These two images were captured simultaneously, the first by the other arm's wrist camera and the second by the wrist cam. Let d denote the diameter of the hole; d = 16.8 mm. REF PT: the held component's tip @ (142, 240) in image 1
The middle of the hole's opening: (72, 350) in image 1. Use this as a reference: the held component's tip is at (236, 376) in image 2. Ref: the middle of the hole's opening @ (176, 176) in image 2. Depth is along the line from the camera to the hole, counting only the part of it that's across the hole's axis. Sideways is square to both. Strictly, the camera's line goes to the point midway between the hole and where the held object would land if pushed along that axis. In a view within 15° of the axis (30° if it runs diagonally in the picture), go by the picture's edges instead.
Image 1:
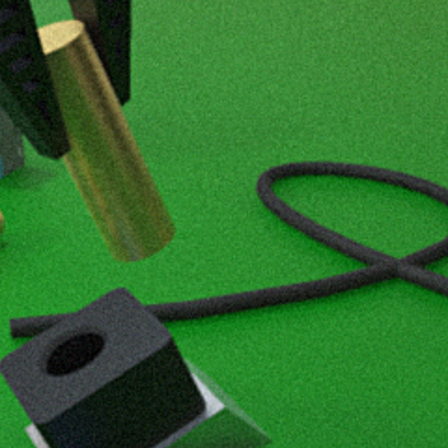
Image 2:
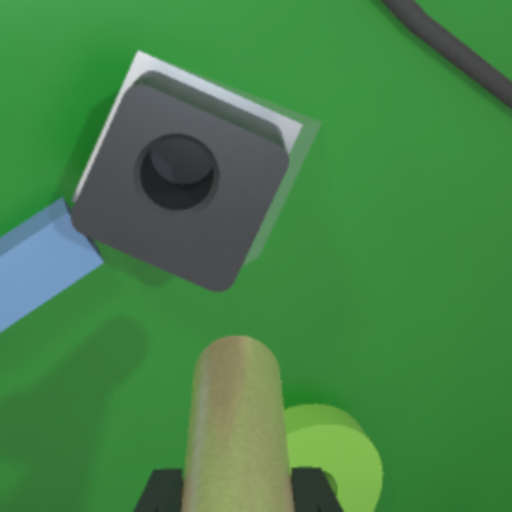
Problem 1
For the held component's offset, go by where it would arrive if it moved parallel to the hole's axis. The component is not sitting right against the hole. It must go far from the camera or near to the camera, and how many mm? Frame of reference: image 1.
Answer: Far from the camera, by 19.5 mm.

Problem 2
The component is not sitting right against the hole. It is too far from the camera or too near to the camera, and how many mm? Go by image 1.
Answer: Too near to the camera, by 19.5 mm.

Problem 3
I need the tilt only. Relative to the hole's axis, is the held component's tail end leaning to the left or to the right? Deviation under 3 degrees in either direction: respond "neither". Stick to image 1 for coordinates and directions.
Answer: neither

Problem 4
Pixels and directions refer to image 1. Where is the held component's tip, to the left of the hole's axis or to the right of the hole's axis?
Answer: Right

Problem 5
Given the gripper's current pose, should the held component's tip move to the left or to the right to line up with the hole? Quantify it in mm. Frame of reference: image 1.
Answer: Left, 28.1 mm

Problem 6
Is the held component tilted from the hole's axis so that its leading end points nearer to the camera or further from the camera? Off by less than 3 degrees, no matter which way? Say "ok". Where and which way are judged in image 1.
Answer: ok
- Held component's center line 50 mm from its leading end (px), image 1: (55, 57)
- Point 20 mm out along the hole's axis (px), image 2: (169, 201)
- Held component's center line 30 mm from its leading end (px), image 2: (237, 475)
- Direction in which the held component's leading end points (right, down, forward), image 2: [0.01, -0.13, 0.99]
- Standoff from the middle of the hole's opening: 30.5 mm
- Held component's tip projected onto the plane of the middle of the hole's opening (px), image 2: (236, 310)
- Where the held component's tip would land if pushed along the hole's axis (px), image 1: (189, 333)
